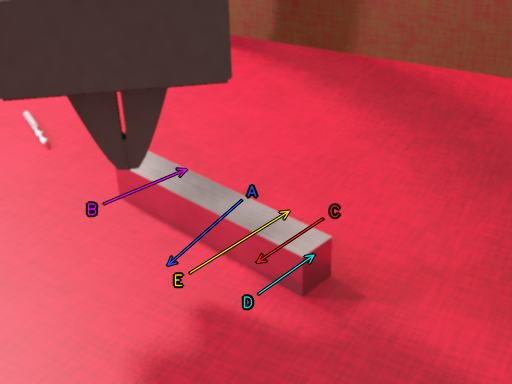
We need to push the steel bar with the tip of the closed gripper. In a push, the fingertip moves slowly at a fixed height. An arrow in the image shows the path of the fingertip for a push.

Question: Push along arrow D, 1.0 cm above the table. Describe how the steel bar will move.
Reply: It slides, and turns counterclockwise by about 20° (seen from above).
